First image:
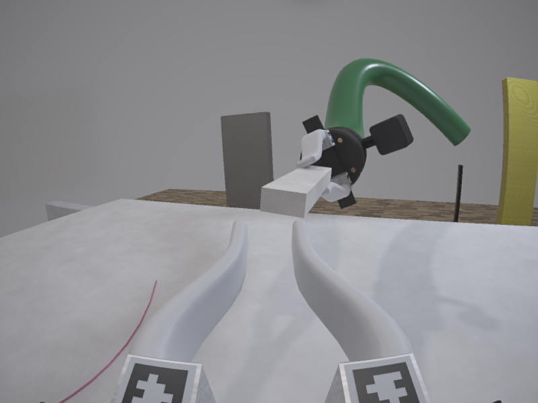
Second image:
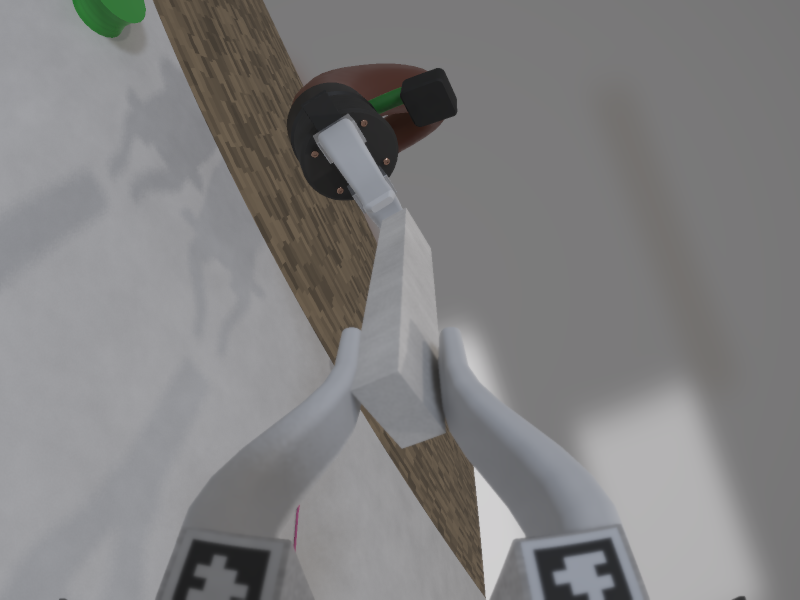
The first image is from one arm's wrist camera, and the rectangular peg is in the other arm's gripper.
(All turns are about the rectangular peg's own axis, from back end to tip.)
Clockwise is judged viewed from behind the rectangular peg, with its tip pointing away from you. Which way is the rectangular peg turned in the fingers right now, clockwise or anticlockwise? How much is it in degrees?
Anticlockwise, 30°
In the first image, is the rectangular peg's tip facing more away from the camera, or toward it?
Toward
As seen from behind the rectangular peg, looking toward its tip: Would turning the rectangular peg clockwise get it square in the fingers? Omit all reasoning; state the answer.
Yes
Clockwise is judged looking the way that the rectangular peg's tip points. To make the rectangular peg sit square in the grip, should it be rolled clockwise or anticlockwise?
Clockwise
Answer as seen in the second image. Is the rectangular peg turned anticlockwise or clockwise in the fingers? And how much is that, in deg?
Anticlockwise, 30°
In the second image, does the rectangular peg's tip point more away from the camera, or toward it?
Away
